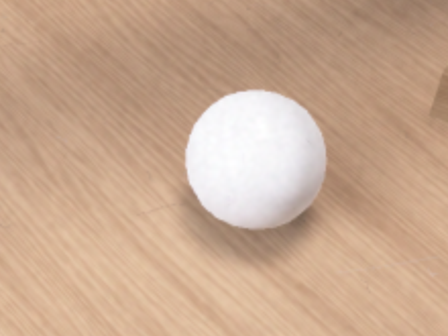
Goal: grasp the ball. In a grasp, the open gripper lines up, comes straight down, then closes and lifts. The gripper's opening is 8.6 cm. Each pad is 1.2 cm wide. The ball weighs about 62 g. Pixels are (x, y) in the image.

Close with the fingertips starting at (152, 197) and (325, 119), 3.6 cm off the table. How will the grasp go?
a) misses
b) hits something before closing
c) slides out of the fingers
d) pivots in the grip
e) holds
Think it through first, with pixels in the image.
Way in: clear.
The fingers overlap it by 2.2 cm from their tips.
Width at the pads: 5.6 cm
Once gripped, the pads press on it about 10° from head-on.
Weight: about 62 g
Center of mass: (255, 159), 0.1 cm horizontally from the middle of where it's gripped
The pads can hold that.
Answer: e
